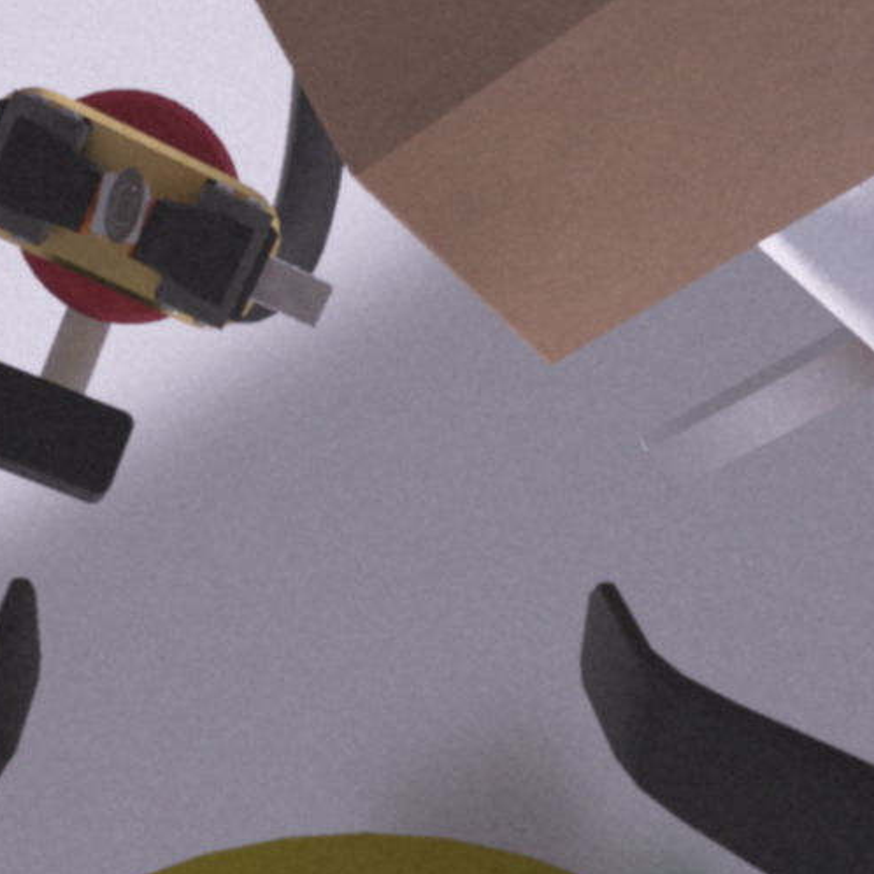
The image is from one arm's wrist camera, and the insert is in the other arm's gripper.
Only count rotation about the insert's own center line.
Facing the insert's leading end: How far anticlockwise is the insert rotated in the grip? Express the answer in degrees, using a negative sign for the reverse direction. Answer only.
9.4

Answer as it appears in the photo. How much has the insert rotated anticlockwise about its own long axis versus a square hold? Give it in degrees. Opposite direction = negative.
9.4
